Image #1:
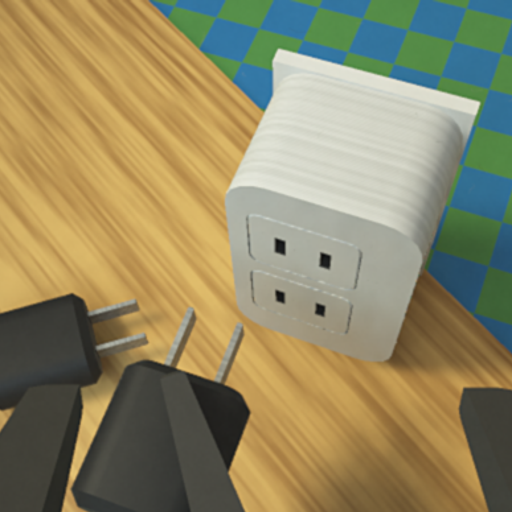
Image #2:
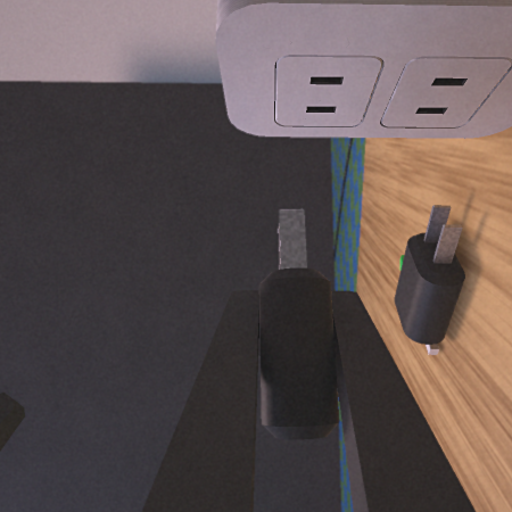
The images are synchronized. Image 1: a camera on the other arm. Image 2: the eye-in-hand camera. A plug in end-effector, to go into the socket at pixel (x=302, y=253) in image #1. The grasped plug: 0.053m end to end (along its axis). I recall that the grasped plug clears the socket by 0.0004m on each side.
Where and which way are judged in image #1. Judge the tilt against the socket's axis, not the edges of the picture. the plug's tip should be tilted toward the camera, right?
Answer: no

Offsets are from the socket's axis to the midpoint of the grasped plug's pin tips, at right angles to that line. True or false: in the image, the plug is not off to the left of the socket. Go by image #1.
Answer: False

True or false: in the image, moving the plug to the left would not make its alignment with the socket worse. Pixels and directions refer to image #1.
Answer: False

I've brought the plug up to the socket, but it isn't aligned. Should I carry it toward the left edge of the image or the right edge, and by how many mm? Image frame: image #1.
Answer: The right edge, 13.3 mm

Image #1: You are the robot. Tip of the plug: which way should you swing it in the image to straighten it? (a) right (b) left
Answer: a

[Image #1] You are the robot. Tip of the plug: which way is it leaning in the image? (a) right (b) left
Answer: b

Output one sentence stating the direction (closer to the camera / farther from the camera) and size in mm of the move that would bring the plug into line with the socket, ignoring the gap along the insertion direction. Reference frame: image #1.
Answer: Move it 5.5 mm farther from the camera.
